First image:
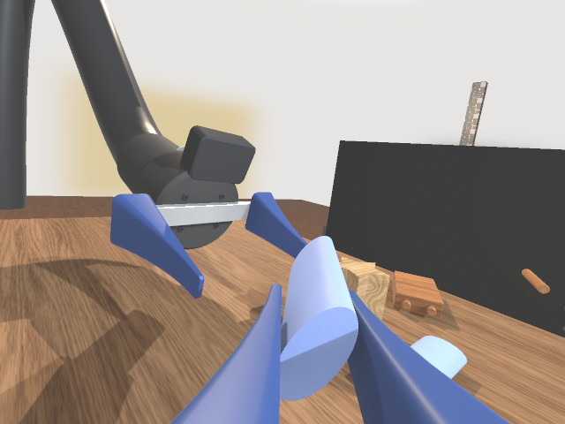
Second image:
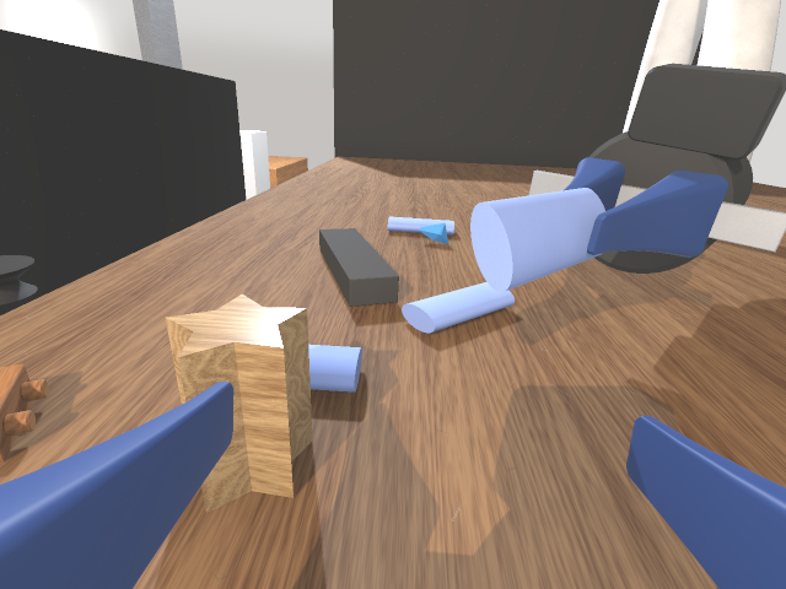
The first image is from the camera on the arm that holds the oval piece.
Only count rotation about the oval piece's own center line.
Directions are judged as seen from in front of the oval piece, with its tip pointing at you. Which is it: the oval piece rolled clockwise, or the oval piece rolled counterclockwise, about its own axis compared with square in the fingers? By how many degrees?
counterclockwise, 29 degrees
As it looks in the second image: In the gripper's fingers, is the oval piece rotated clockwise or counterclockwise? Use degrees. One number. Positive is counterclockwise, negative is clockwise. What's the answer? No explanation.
+29
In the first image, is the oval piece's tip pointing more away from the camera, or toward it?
away
